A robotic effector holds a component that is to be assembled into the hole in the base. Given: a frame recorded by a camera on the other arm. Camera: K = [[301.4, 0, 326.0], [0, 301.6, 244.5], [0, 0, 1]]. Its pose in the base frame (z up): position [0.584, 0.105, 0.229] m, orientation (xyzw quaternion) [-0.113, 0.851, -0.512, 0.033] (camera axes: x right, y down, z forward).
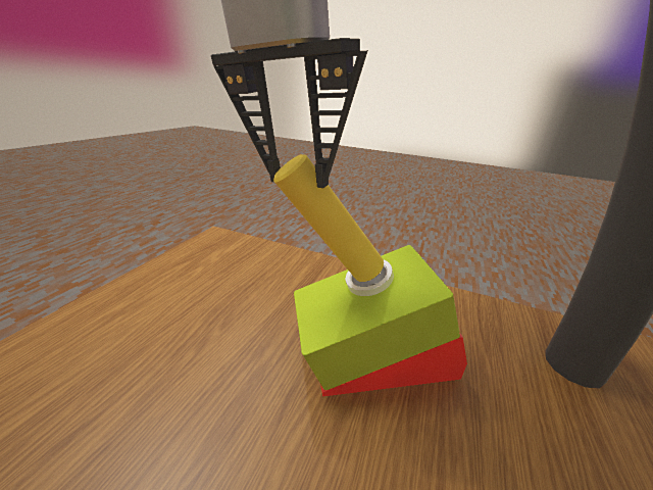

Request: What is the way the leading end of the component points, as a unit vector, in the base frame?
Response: [-0.59, -0.21, -0.78]
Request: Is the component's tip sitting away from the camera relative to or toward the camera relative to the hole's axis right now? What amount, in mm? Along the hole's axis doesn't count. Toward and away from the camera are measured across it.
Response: 1.4 mm toward
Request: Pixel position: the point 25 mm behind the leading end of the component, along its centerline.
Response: (354, 250)
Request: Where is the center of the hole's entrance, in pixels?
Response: (368, 273)
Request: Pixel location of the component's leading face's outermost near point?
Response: (373, 278)
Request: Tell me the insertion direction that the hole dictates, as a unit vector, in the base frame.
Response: [-0.36, -0.16, -0.92]
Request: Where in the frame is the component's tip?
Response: (369, 270)
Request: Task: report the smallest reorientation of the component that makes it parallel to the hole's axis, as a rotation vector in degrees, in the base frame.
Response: [4, -15, 1]
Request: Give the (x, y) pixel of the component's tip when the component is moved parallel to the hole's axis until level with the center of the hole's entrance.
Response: (371, 273)
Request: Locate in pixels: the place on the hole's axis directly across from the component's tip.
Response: (366, 270)
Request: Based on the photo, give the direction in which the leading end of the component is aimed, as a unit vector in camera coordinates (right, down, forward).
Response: [0.57, 0.68, 0.45]
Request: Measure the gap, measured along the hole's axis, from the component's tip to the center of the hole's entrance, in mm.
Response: 3.9
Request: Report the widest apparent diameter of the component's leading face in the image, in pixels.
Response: 29
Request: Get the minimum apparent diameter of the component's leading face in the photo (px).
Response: 17
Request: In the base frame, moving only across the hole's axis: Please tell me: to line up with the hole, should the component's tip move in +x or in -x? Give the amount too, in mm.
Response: 2.6 mm +x
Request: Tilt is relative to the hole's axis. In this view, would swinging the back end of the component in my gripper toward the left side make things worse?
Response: Yes
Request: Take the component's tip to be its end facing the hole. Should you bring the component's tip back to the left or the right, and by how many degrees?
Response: The left, 15°
